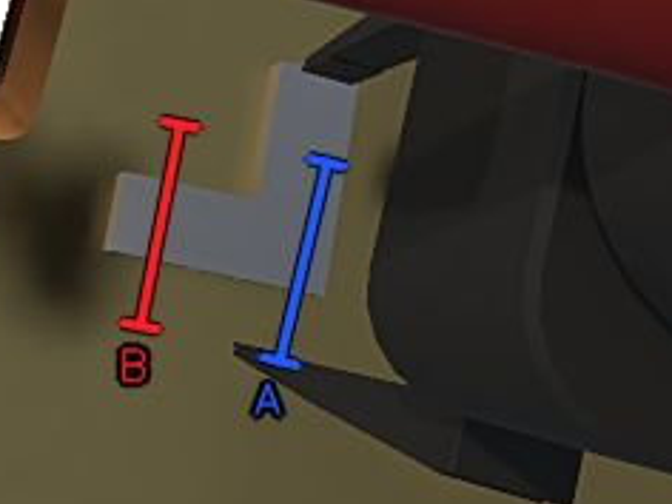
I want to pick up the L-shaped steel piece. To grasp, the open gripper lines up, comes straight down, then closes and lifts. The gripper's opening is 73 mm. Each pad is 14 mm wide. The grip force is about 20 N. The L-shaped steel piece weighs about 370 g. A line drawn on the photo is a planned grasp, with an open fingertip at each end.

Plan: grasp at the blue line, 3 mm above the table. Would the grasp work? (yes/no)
no
